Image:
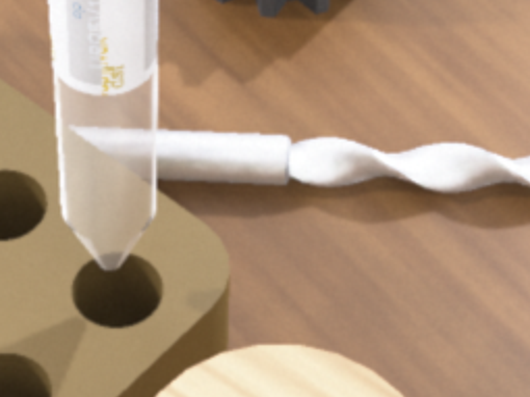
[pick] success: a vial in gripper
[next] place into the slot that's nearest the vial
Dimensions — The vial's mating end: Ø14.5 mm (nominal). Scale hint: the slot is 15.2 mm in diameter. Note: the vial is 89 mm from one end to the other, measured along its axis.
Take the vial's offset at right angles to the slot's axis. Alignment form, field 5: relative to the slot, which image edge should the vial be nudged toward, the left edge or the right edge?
Right edge
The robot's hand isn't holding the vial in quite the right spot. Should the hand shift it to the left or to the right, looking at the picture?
It should shift it to the right.
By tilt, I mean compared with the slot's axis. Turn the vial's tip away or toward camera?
away
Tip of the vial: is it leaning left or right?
Left.
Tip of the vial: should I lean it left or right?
Right.
